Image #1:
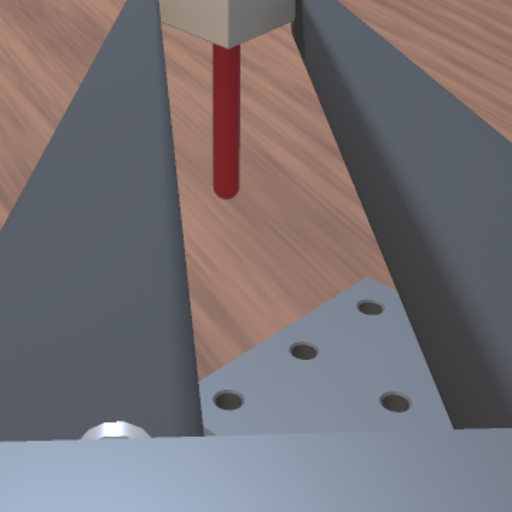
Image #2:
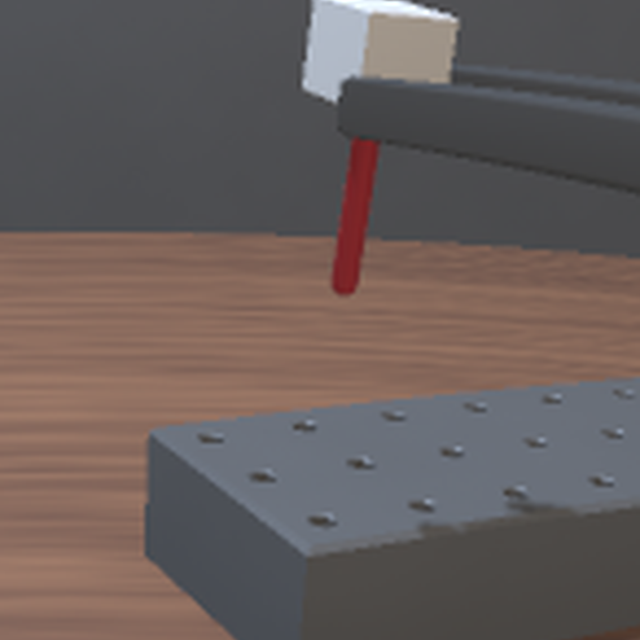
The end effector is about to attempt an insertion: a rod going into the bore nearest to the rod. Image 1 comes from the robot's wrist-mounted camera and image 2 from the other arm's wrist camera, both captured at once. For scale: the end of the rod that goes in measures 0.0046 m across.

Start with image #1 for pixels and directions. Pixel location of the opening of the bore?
[228, 399]

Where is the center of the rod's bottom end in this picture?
[226, 197]

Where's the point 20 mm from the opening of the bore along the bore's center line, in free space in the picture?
[229, 306]

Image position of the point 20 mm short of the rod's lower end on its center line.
[226, 94]

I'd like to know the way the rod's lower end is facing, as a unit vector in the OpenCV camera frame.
[0.03, 0.93, 0.38]

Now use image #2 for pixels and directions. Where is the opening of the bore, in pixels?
[323, 520]

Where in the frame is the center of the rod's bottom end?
[342, 295]

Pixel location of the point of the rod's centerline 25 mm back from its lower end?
[364, 153]

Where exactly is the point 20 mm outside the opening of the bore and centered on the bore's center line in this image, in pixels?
[332, 415]

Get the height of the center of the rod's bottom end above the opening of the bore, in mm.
42.0

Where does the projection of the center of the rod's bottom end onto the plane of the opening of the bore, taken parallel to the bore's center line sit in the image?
[323, 521]

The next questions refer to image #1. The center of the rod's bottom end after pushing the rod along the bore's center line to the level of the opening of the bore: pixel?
[225, 400]

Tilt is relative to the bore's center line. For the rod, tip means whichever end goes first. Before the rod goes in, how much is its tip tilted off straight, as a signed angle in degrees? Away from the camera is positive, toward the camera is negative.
+4°

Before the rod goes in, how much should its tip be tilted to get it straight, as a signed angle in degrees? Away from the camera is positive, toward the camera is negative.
-4°

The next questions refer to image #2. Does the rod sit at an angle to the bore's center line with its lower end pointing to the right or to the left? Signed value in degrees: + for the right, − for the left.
-4
